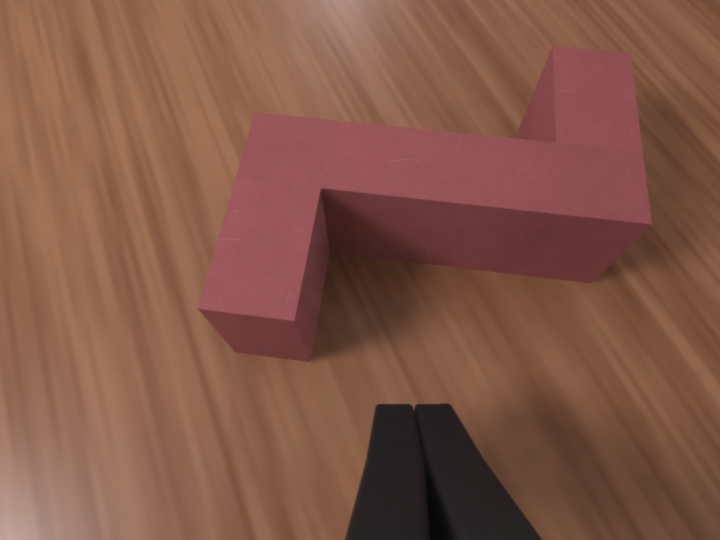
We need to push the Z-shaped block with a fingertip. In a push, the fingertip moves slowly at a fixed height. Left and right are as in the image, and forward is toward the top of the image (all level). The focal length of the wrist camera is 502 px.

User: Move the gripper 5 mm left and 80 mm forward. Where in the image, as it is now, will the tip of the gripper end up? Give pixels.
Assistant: (382, 142)

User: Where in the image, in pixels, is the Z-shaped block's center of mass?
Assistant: (432, 202)

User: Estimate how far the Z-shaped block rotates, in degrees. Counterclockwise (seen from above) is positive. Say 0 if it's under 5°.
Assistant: -25

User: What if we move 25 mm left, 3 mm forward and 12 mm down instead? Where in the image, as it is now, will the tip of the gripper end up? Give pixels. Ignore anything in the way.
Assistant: (298, 445)
